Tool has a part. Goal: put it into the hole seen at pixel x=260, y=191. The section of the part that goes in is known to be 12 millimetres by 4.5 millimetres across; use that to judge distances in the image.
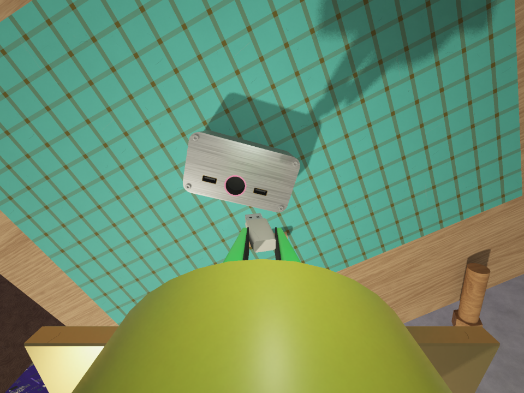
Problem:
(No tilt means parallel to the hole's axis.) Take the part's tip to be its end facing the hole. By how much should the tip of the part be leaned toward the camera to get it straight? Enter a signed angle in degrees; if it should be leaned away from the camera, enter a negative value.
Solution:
-4°
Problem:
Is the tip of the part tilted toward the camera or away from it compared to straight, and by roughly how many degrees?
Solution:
Toward the camera, 4°
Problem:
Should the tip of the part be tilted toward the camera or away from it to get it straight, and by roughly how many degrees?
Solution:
Away from the camera, 4°
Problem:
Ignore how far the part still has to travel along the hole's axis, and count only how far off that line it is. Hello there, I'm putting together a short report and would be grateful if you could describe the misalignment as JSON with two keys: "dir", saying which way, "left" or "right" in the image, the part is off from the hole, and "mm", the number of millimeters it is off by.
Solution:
{"dir": "left", "mm": 8}
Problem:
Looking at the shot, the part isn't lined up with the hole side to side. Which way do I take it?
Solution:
Right
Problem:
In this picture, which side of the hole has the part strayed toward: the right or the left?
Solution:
It has strayed toward the left.
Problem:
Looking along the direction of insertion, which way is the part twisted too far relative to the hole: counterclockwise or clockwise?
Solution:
counterclockwise
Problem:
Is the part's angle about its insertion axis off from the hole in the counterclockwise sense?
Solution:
Yes.
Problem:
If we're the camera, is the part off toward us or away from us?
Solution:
away from us
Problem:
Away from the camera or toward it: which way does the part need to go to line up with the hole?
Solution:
toward
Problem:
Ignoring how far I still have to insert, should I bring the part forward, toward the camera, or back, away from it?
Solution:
I should bring it forward.
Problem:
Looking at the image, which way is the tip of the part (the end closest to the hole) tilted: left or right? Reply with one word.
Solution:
left
